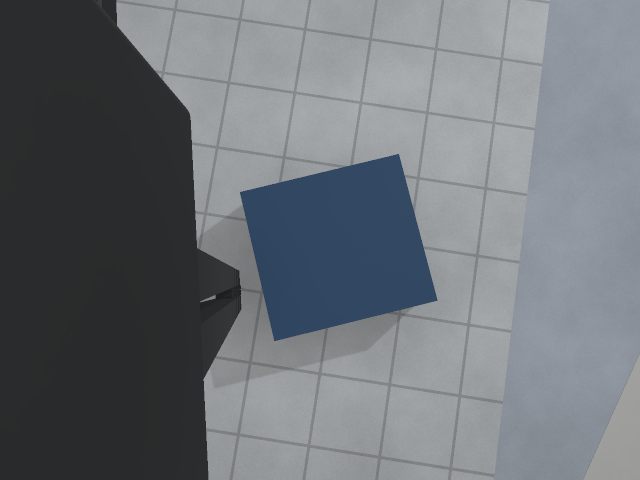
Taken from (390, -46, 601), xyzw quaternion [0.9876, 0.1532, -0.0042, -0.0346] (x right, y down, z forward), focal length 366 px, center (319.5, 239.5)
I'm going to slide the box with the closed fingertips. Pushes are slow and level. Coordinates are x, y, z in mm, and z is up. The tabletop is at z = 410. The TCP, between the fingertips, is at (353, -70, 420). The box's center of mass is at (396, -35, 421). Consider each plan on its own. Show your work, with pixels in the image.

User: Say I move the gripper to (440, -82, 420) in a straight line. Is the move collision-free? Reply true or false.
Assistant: Path of the gripper's tip: (233, 290) to (394, 367)
Height above the table: 10 mm to 10 mm
After 13 mm, a finger hits the box at (261, 282).
Answer: false

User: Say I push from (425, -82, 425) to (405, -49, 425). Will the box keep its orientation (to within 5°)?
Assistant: Center of mass: (336, 247)
Path: (366, 360) to (346, 280)
Looking along the push, its line passes 1 mm right of the center of mass.
That leaves almost no lever to turn it.
Answer: Yes.

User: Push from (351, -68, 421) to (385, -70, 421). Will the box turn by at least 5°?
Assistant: Center of mass: (336, 247)
Path: (229, 283) to (294, 310)
Looking along the push, its line passes 36 mm right of the center of mass.
Pushing on the right turns it counterclockwise.
Answer: Yes

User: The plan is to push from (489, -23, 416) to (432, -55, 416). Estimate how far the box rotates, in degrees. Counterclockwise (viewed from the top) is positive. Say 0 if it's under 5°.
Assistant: Center of mass: (336, 247)
Path: (520, 282) to (393, 308)
Looking along the push, its line passes 36 mm left of the center of mass.
Pushing on the left turns it clockwise.
Answer: -16

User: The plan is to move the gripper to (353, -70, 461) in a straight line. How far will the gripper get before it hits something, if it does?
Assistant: Path of the gripper's tip: (233, 290) to (207, 297)
Height above the table: 10 mm to 51 mm
Nothing is in the way.
Answer: All the way

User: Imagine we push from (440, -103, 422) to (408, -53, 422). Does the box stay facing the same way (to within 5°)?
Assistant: Center of mass: (336, 247)
Path: (381, 411) to (350, 290)
Looking along the push, its line passes 1 mm right of the center of mass.
That leaves almost no lever to turn it.
Answer: Yes.

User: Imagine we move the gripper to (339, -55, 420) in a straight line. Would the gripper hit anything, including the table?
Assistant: Path of the gripper's tip: (233, 290) to (214, 251)
Height above the table: 10 mm to 10 mm
Nothing is in the way.
Answer: No
